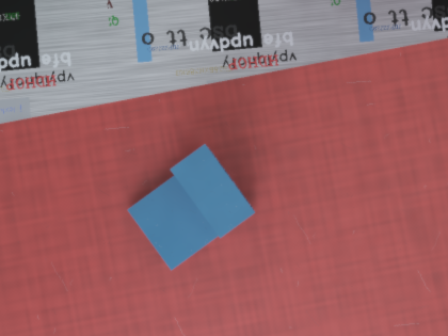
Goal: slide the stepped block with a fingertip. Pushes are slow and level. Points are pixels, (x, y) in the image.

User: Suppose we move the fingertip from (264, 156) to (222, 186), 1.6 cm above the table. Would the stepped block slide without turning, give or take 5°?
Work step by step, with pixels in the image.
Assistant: In the image, it goes mostly left.
The center of mass is at (205, 198).
The push's line passes through the center of mass.
Pushing left, through the center of mass, slides it with almost no turn.
Answer: Yes.
